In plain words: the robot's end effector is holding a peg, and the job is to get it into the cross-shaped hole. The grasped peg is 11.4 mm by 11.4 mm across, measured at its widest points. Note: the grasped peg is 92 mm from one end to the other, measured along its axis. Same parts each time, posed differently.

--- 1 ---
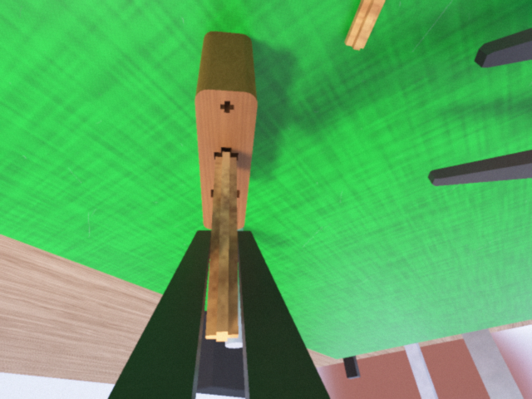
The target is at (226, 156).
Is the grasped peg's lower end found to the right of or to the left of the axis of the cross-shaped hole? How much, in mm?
0.0 mm
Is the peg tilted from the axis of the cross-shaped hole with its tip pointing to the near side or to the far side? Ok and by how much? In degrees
0°
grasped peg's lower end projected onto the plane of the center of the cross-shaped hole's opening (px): (226, 155)

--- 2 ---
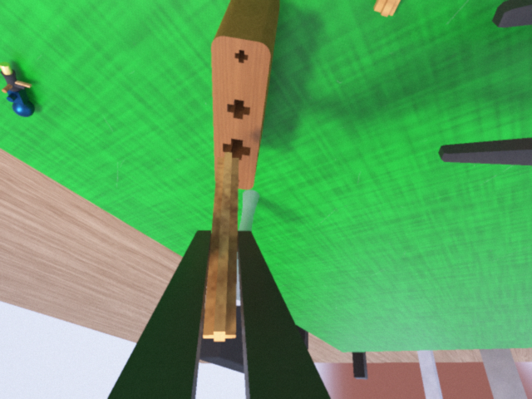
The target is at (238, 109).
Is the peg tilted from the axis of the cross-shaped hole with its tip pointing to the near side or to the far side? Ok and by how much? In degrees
far side, 5°
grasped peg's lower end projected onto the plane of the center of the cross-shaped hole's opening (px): (236, 125)

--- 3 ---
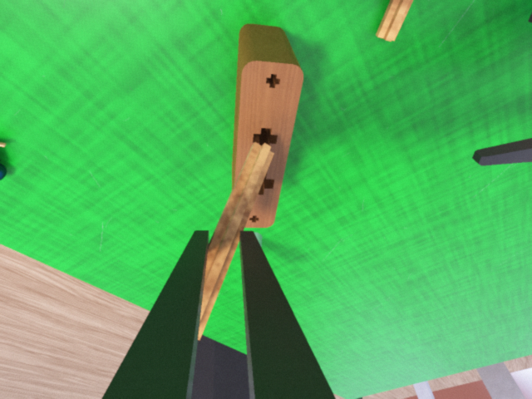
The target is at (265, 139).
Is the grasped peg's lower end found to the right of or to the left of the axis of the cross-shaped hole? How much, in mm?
left, 1.8 mm
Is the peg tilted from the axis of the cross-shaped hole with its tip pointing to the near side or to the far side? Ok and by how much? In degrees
near side, 19°
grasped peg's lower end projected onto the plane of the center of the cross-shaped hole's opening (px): (261, 136)

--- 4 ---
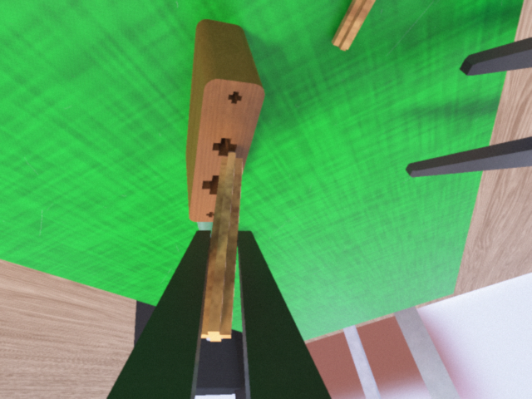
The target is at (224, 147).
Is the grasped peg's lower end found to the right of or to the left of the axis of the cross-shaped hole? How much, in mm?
right, 2.9 mm
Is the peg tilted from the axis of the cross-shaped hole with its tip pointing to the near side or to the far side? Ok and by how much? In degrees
far side, 3°
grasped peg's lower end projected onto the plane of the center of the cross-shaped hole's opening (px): (230, 150)

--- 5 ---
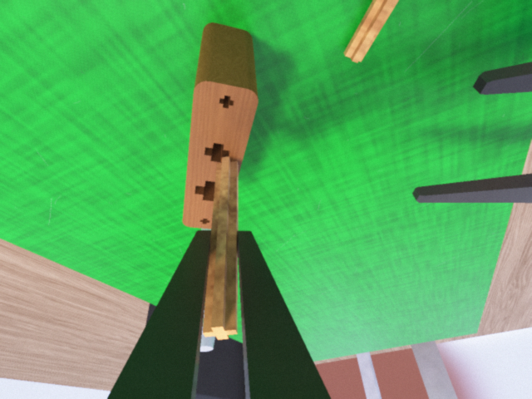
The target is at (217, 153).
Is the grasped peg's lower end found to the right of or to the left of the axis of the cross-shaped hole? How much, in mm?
right, 5.8 mm
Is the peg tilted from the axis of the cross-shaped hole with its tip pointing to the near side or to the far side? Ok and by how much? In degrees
far side, 4°
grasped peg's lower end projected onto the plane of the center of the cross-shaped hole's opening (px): (227, 164)

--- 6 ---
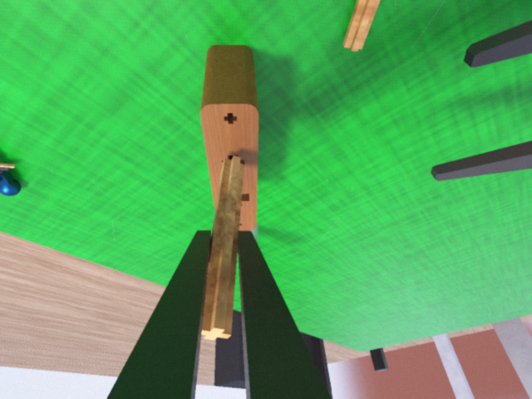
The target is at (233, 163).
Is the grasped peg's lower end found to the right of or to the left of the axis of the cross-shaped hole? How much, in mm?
0.0 mm
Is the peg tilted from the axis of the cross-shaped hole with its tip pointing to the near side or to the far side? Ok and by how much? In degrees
far side, 4°
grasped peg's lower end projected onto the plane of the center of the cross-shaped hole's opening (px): (233, 154)
